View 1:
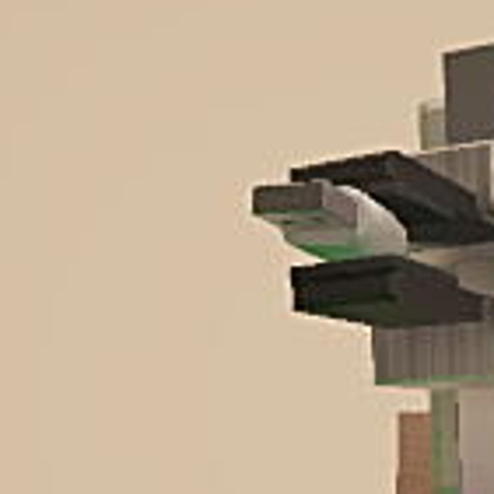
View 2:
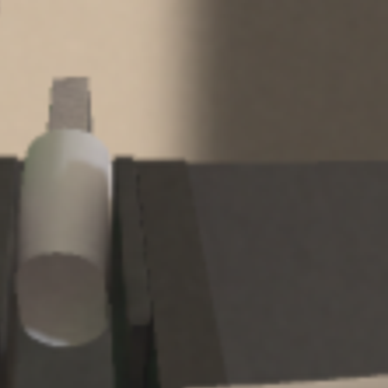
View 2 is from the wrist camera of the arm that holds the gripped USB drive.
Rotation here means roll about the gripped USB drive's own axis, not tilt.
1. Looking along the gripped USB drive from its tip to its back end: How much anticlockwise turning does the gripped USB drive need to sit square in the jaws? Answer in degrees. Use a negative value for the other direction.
+4
